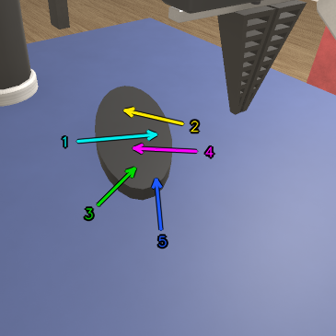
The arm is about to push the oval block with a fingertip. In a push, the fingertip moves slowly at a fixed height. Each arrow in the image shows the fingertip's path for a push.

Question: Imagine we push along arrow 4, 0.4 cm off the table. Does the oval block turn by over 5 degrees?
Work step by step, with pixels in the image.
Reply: The push goes from [196, 151] to [134, 148].
In the image, it goes mostly left.
The center of mass is at [132, 131].
The push's line passes below the center of mass.
Pushing left, below the center of mass, turns it clockwise.
Answer: Yes.
